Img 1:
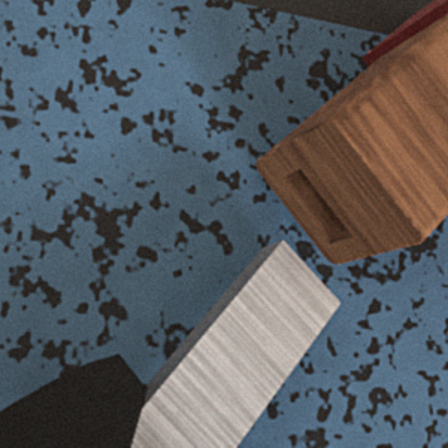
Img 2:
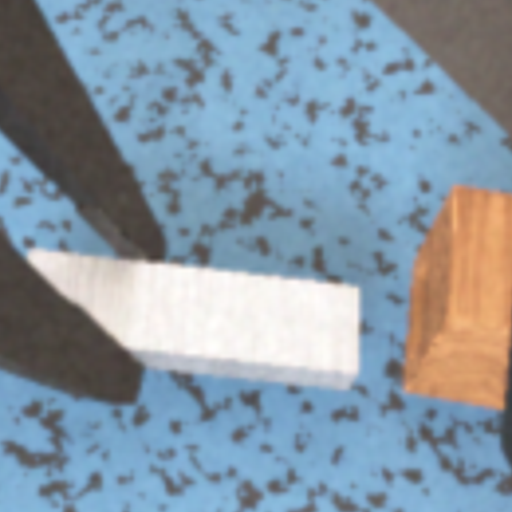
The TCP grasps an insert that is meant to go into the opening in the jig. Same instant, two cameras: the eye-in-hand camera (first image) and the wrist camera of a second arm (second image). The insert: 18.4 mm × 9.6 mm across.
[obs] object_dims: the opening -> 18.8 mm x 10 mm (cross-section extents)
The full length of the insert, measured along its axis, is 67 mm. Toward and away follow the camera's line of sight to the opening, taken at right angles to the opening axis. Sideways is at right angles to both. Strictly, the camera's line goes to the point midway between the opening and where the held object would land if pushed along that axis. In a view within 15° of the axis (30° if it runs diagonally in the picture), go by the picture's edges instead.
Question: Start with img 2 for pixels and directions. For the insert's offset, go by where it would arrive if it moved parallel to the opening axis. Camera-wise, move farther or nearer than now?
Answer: Farther
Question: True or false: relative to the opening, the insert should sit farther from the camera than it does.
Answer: True
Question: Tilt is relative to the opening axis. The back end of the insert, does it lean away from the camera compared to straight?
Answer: No
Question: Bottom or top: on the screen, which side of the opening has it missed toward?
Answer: bottom
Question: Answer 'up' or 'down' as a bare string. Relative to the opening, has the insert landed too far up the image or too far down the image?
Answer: down
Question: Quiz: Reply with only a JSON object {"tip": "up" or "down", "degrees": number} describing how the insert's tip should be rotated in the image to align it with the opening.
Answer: {"tip": "down", "degrees": 4}
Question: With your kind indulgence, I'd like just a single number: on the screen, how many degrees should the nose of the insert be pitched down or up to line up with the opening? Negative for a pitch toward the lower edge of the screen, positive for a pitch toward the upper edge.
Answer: -4°
